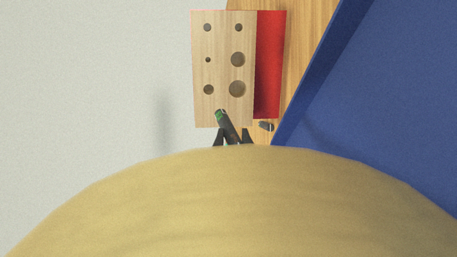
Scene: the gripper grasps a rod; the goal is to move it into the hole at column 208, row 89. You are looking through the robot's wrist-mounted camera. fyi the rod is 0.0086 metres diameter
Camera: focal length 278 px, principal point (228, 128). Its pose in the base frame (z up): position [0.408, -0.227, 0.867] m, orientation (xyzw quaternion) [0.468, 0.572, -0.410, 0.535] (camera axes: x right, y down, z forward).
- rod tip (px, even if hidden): (220, 113)
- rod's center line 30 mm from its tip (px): (230, 135)
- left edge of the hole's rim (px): (203, 89)
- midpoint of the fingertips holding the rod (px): (232, 134)
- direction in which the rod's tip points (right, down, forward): [-0.25, -0.50, 0.83]
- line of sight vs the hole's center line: 14.0°
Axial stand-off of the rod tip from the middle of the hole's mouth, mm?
Unclear from nearly end-on: roughly 32 to 56 mm. A look from the side would settle it.
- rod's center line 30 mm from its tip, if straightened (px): (223, 129)
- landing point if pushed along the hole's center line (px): (216, 96)
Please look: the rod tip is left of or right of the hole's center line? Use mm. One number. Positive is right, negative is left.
6.4
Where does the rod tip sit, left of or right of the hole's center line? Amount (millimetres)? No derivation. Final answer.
right, 6.4 mm
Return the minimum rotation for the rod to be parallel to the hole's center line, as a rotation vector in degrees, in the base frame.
[9, -1, 9]
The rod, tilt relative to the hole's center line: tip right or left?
left
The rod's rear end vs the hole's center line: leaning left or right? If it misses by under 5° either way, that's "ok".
right
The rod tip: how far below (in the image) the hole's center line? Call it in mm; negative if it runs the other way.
6.2
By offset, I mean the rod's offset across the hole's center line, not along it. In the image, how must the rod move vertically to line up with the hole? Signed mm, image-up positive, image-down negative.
+6.2 mm
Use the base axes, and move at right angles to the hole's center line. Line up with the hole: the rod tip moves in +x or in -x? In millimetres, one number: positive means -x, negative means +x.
6.1
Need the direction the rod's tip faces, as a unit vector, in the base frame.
[-0.30, -0.94, 0.15]
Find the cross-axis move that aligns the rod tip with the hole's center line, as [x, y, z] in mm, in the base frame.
[-6.1, 0.9, 6.5]
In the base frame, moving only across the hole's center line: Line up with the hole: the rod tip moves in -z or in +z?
+z
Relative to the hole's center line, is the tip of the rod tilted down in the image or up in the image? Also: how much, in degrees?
up, 8.8°
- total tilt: 12.5°
